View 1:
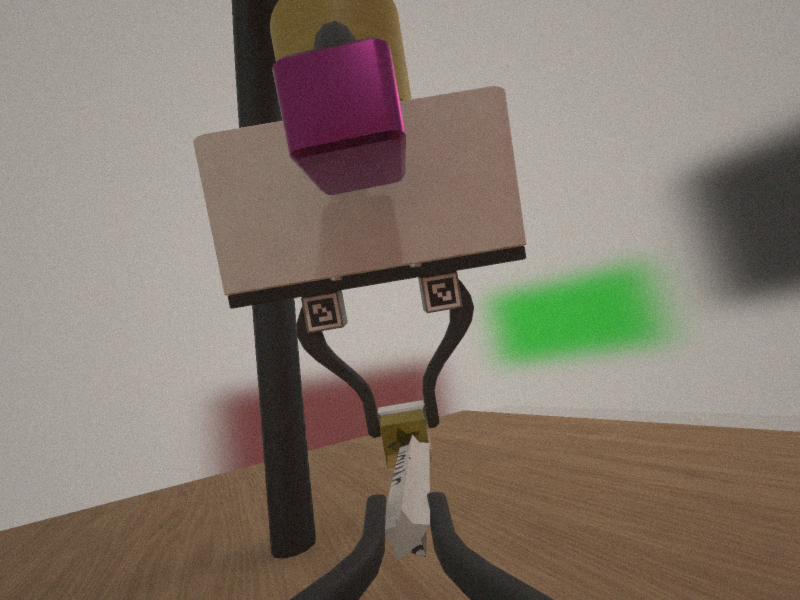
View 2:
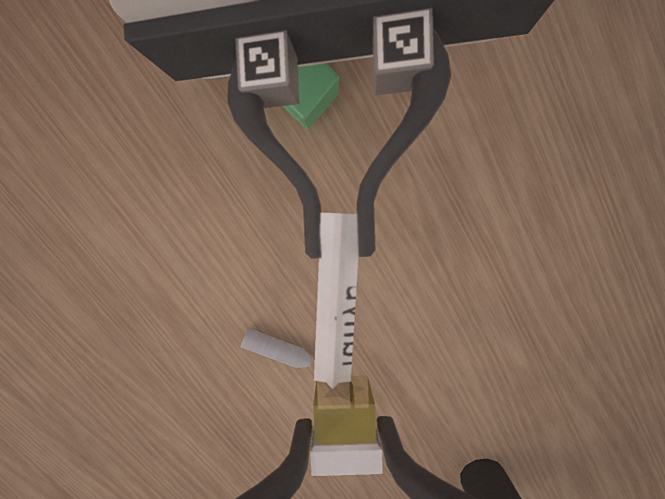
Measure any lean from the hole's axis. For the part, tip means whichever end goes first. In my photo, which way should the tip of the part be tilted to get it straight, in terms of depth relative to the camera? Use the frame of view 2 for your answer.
Toward the camera
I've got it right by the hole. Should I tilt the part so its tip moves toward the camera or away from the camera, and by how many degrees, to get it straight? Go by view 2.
Tip toward the camera, 6°
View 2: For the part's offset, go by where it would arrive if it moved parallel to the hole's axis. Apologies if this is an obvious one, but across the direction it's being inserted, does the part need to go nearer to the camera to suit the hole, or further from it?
nearer
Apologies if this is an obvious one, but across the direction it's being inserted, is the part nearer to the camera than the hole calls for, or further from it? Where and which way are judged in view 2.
further
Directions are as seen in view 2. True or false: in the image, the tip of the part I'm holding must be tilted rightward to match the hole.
True
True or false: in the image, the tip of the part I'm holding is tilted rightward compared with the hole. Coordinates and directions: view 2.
False
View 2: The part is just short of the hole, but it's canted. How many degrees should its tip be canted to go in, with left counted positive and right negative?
-5°
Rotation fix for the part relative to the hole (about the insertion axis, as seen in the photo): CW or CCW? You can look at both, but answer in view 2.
CCW
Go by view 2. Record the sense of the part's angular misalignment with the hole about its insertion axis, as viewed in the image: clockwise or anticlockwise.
clockwise
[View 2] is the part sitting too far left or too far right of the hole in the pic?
too far left
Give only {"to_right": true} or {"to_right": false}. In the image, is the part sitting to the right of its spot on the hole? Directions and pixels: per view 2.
{"to_right": false}
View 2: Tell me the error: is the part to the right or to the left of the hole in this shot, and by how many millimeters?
To the left, 3.9 millimeters
